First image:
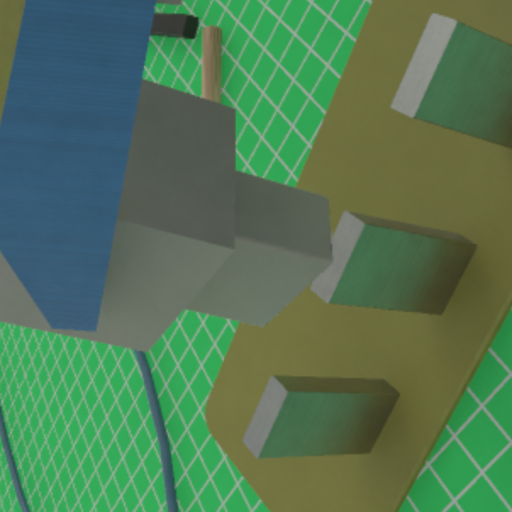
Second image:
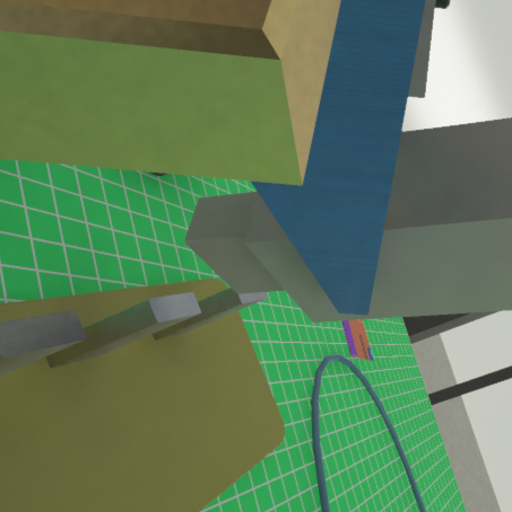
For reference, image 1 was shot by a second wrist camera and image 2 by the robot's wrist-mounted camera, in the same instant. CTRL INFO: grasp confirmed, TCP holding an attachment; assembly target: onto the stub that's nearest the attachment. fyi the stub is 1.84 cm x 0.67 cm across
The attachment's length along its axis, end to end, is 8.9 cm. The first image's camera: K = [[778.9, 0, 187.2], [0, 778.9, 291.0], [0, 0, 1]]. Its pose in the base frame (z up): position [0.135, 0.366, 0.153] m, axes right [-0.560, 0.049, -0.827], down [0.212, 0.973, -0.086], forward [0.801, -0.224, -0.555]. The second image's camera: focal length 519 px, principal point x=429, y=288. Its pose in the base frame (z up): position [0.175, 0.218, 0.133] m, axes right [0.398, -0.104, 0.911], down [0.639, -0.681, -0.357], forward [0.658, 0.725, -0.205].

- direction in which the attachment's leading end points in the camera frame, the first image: [0.93, 0.22, 0.31]
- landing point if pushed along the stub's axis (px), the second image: x=161, y=274
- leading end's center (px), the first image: x=294, y=265
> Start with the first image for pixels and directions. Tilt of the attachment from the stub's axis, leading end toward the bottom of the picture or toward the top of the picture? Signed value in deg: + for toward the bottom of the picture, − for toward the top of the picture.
6
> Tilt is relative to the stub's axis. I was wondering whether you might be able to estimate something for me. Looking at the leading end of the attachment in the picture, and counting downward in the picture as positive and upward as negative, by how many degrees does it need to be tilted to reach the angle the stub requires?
-6°
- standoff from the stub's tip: 18.9 mm
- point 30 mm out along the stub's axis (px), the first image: x=218, y=239
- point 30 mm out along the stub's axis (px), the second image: x=269, y=266
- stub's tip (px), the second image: x=176, y=306
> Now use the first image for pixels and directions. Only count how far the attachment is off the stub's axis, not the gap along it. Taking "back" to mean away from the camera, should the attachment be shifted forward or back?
back
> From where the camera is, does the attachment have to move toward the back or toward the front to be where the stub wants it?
back
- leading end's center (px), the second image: x=219, y=248
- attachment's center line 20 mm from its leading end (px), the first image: x=193, y=238
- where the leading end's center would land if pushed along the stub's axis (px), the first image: x=367, y=275
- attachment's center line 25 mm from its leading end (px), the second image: x=307, y=240
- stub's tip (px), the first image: x=336, y=257
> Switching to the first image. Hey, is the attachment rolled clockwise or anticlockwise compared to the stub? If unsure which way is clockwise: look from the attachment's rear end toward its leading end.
clockwise
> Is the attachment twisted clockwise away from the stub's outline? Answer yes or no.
Yes
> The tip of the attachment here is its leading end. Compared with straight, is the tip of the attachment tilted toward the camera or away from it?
The tip is tilted 16° toward the camera.
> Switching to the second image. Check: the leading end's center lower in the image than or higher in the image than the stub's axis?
higher
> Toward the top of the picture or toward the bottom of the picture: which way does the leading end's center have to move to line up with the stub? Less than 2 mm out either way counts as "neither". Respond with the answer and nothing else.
down
